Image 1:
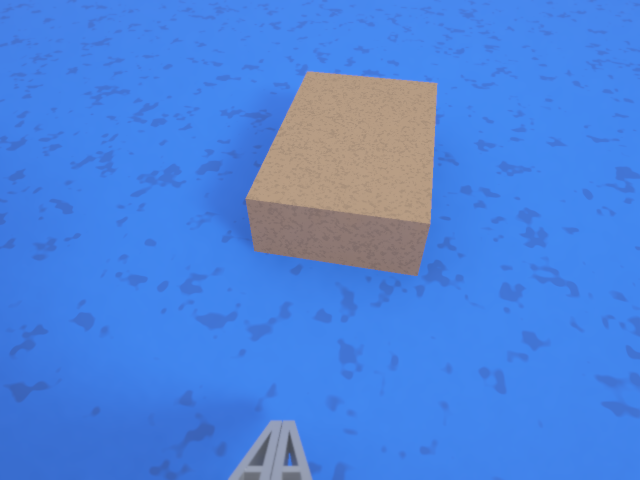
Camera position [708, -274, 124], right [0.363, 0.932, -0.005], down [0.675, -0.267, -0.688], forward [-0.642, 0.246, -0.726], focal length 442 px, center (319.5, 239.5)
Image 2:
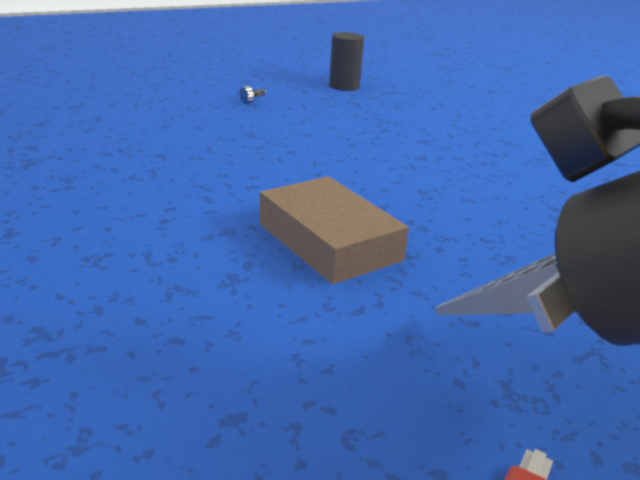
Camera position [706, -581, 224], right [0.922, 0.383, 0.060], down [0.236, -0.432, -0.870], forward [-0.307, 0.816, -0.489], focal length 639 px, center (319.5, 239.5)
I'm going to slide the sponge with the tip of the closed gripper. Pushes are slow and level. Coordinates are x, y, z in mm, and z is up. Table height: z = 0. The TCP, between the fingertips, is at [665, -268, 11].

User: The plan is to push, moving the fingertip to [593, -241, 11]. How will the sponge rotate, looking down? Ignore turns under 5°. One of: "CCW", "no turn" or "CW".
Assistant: CW

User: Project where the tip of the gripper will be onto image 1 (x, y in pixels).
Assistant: [290, 217]

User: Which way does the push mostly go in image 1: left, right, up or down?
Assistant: up

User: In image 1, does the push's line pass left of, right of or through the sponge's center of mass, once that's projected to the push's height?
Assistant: Left of it
